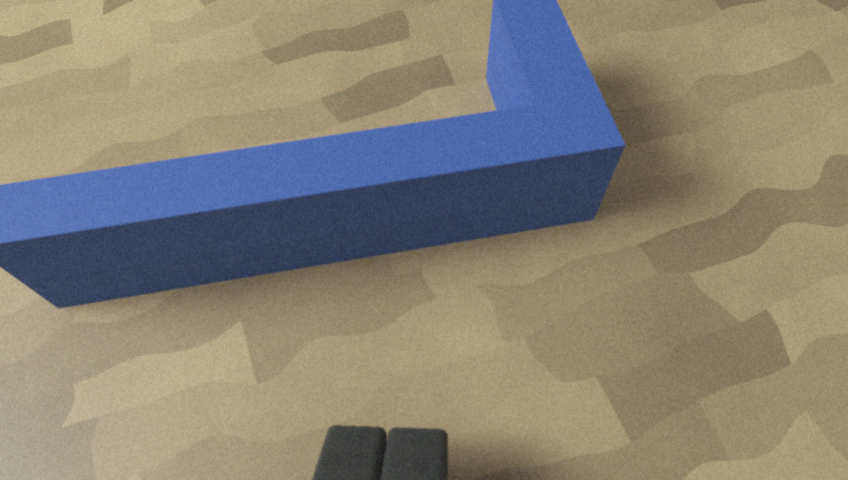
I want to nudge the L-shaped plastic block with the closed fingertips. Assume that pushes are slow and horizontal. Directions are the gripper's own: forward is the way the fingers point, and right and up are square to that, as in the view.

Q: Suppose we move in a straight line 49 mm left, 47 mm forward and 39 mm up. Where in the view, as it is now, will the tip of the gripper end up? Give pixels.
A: (206, 195)

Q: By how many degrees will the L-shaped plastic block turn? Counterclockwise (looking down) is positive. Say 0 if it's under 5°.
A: -19
